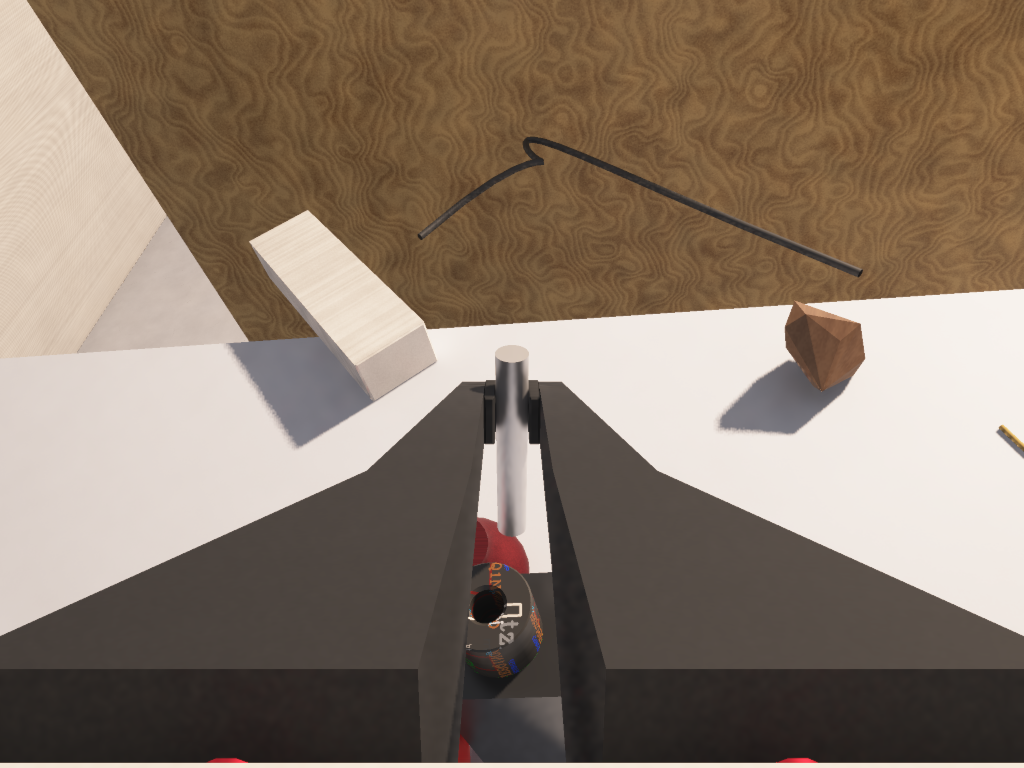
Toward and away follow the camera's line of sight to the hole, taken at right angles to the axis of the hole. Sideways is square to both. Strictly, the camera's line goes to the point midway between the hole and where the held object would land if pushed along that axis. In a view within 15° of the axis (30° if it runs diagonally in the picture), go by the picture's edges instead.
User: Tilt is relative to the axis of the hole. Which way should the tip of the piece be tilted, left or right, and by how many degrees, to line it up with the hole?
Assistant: Right, 14.8 degrees
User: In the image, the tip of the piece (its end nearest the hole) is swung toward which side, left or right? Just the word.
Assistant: left
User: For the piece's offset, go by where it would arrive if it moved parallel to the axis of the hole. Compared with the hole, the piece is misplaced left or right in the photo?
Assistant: Right
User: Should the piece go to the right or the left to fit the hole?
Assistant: It should go to the left.
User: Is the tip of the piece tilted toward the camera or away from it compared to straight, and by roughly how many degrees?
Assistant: Toward the camera, 11.2°
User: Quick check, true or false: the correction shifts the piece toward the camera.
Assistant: True
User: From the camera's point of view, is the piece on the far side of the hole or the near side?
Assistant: The far side
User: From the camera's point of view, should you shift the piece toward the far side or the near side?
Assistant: The near side
